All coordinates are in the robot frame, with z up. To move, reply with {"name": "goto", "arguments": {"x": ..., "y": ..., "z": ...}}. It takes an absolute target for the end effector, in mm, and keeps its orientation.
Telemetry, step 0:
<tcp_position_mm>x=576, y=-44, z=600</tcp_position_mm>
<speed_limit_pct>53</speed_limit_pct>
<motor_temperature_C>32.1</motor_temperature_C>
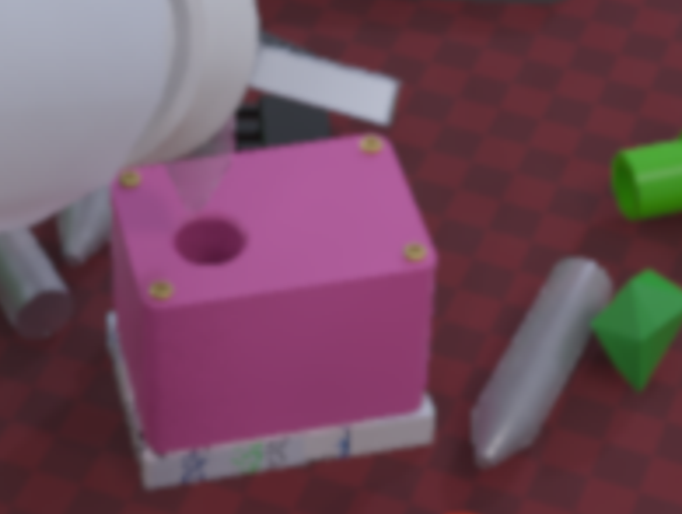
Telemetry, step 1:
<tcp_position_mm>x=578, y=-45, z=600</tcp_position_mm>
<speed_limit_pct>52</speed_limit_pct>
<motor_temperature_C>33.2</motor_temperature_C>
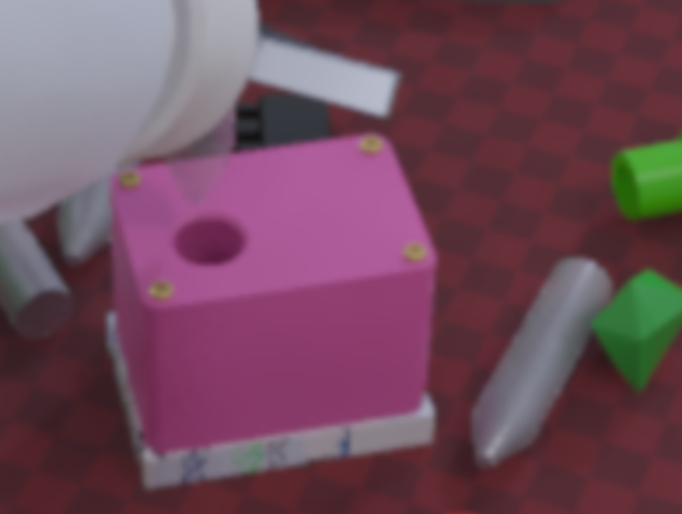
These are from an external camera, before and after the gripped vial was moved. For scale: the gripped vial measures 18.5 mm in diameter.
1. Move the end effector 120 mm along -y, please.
{"name": "goto", "arguments": {"x": 578, "y": -165, "z": 600}}
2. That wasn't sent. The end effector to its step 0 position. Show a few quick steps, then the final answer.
Now at x=578, y=-45, z=600
Move by x=-2, y=1, z=0
x: 578 - 2 = 576
y: -45 + 1 = -44
z: 600 + 0 = 600
=> {"name": "goto", "arguments": {"x": 576, "y": -44, "z": 600}}
